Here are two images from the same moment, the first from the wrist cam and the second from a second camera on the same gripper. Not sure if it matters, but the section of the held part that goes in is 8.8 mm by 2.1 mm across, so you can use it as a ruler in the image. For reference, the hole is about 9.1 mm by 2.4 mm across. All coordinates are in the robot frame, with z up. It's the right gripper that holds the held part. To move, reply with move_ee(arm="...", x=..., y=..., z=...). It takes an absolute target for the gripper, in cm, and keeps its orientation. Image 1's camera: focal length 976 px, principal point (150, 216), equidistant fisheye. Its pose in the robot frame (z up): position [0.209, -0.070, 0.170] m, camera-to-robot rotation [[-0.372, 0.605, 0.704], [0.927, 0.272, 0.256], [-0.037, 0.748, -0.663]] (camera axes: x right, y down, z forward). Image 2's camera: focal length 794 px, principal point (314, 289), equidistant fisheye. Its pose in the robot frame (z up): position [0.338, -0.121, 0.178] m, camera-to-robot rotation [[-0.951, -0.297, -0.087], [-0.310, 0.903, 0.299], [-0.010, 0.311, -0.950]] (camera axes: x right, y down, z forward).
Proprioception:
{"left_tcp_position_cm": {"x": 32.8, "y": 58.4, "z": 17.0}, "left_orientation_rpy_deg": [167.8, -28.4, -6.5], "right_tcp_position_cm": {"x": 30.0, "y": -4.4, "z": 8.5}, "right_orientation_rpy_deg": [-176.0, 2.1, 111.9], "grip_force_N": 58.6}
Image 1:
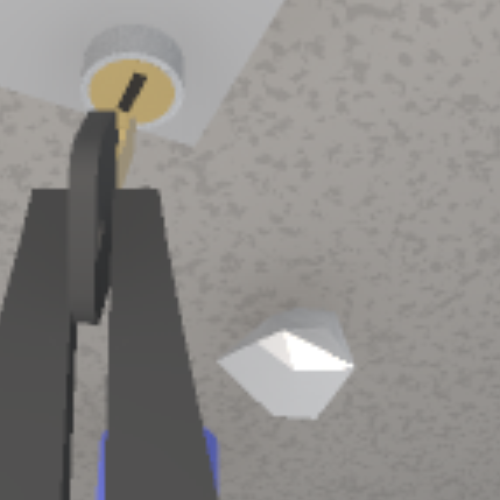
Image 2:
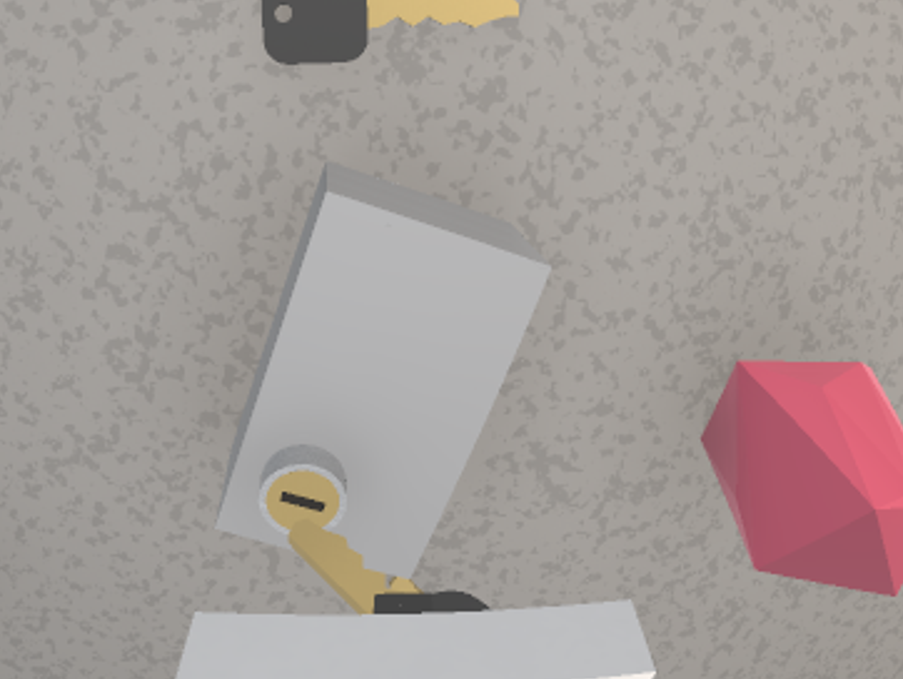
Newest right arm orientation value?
[-176.0, 2.1, 111.9]
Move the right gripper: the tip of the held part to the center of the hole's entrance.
move_ee(arm="right", x=30.0, y=-4.4, z=7.7)
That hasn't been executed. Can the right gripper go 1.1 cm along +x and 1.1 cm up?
move_ee(arm="right", x=31.1, y=-4.4, z=9.6)
